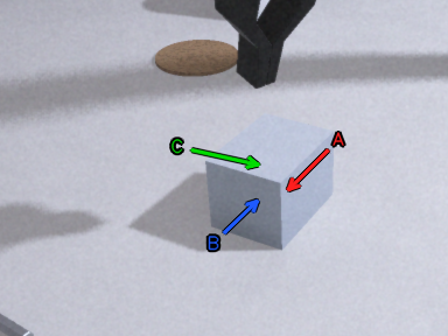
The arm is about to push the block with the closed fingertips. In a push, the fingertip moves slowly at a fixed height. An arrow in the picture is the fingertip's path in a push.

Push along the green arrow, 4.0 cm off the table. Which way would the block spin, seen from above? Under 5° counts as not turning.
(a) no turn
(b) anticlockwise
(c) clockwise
b
